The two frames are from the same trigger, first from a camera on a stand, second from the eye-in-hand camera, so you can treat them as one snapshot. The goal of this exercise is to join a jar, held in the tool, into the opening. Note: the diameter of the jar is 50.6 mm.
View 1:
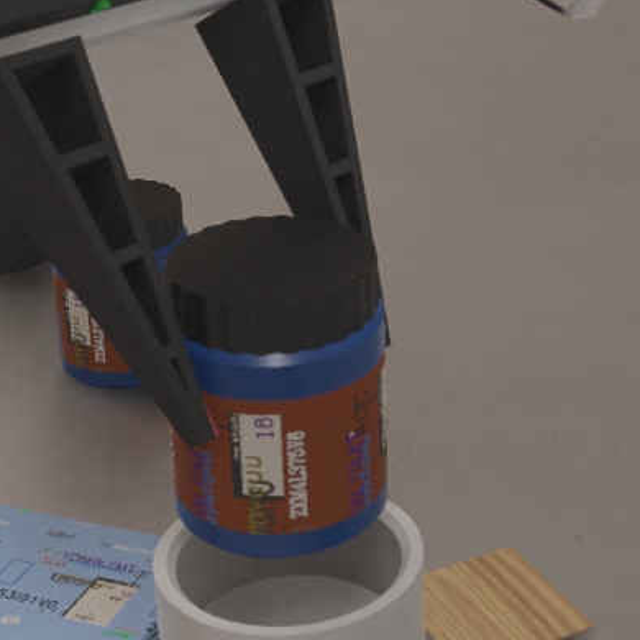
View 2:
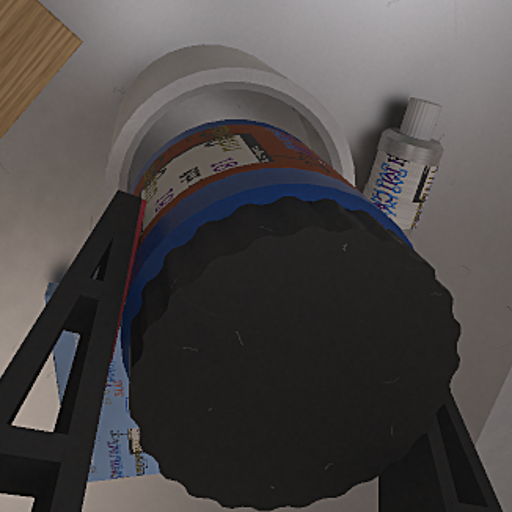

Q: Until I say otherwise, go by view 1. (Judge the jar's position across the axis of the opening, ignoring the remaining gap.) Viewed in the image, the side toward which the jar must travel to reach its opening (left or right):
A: Right
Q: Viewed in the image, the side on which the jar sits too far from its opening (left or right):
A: Left
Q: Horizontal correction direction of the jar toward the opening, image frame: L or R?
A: R
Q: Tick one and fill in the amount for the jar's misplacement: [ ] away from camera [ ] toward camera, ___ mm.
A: Away from camera, 2.8 mm
